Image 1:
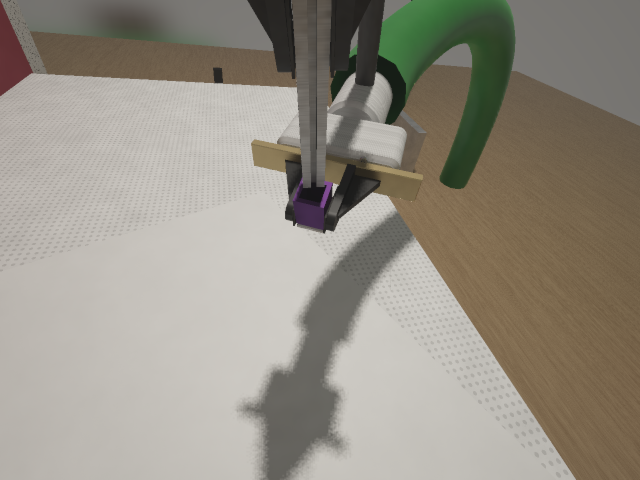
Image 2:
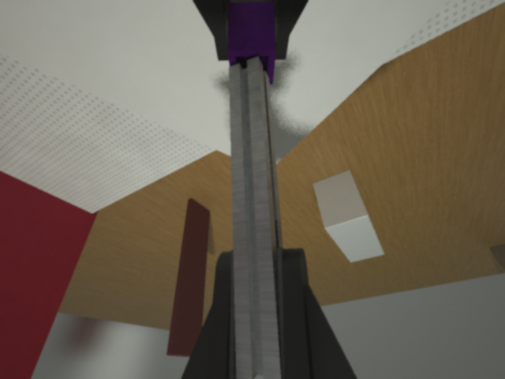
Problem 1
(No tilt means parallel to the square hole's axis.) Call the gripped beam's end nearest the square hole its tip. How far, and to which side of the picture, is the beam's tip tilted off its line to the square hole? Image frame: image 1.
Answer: 2° to the left
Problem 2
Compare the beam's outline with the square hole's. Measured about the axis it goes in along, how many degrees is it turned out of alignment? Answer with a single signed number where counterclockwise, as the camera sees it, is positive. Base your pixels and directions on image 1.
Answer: +22 degrees
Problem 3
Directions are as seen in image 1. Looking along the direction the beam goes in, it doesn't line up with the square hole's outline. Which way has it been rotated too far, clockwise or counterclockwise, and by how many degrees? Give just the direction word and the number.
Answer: counterclockwise 22
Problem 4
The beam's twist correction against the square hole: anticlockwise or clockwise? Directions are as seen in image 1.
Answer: The twist correction is clockwise.
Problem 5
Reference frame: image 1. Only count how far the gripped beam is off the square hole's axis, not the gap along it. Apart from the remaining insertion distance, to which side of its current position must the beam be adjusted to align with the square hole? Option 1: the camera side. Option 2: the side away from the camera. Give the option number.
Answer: 1
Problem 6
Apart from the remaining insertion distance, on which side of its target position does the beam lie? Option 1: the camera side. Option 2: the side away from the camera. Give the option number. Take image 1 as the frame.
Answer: 2
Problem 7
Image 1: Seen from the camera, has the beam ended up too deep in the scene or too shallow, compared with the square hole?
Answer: Too deep
